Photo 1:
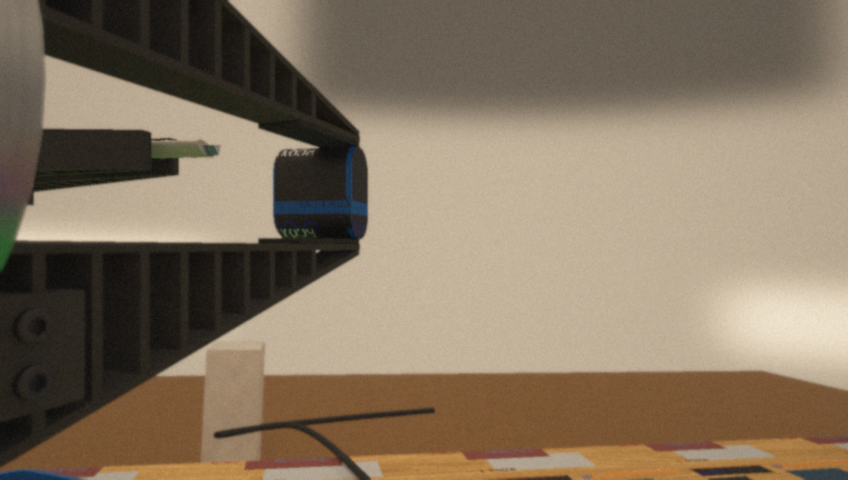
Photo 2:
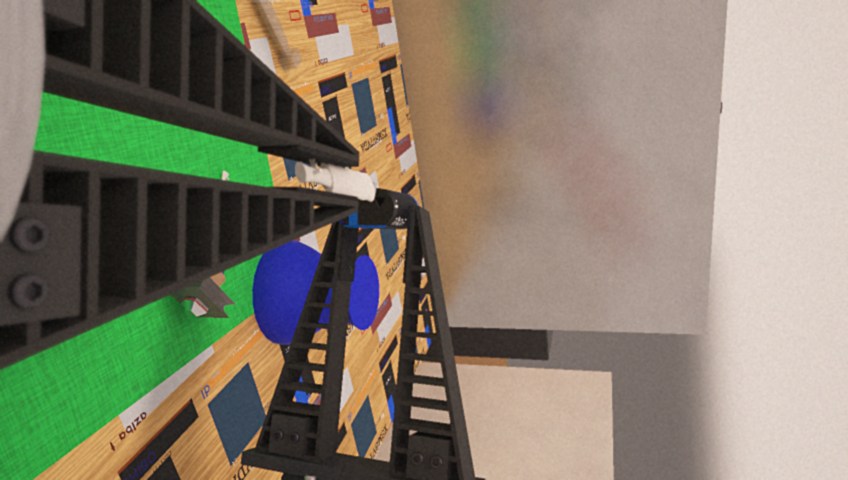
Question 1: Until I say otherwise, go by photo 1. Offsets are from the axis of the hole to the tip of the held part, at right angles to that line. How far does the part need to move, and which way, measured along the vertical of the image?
9.5 mm toward the bottom
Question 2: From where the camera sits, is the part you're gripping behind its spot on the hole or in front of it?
Behind
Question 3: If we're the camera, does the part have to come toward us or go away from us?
toward us
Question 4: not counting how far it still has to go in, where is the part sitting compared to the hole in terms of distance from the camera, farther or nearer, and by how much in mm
farther, 4.2 mm
